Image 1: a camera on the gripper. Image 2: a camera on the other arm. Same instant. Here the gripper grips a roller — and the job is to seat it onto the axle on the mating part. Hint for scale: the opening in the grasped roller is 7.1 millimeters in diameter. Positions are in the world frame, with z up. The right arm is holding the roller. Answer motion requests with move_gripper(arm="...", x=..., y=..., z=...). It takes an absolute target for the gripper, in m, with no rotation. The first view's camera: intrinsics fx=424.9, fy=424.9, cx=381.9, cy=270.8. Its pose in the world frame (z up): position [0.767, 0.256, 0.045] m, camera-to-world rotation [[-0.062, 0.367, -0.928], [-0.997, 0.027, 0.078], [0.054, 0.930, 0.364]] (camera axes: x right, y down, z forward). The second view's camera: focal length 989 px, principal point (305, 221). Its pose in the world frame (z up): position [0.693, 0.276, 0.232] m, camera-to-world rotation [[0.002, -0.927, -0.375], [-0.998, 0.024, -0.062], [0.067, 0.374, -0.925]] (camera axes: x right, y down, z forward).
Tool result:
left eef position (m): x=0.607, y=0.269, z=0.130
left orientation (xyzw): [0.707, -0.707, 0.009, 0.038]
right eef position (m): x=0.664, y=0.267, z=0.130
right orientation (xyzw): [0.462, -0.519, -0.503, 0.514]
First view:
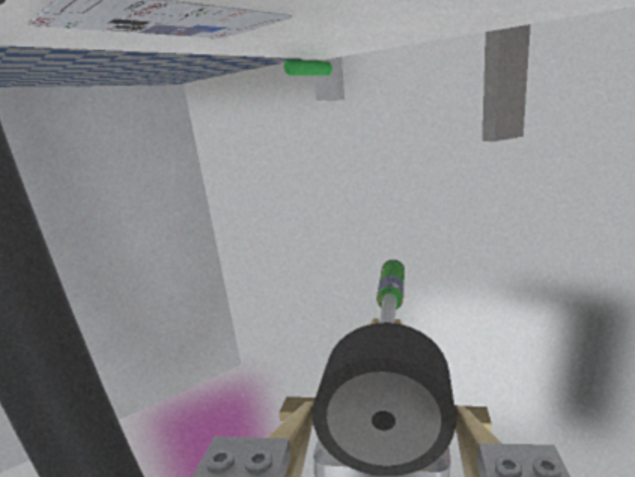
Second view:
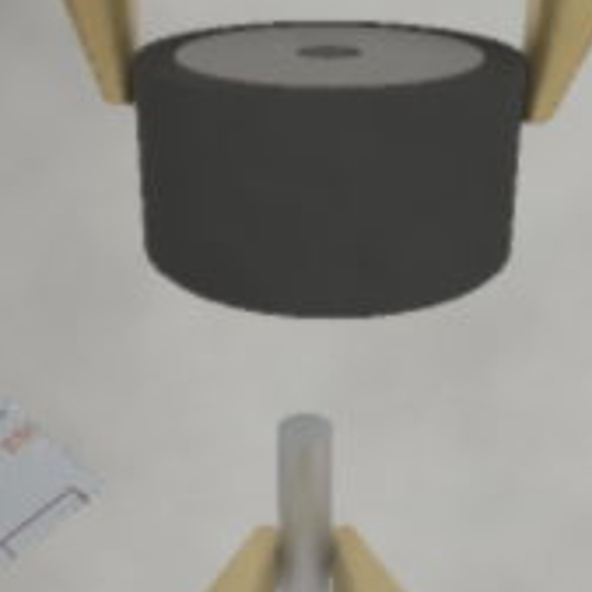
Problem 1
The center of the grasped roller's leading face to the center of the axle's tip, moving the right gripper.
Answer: move_gripper(arm="right", x=0.642, y=0.270, z=0.134)
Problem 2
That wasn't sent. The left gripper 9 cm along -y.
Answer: move_gripper(arm="left", x=0.607, y=0.179, z=0.130)
